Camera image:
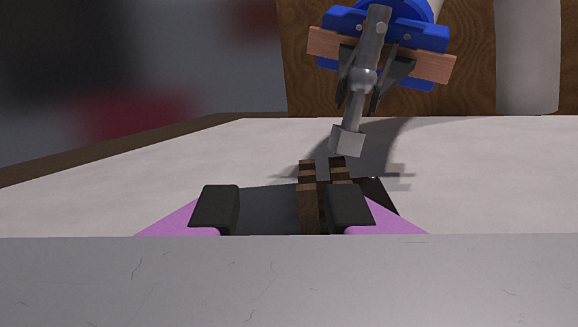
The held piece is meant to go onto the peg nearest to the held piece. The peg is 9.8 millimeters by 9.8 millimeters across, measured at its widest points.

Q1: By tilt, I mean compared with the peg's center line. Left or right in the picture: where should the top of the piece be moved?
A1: Left
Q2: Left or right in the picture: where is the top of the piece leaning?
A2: Right
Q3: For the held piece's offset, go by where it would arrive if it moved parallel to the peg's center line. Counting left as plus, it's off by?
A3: -4.1 mm
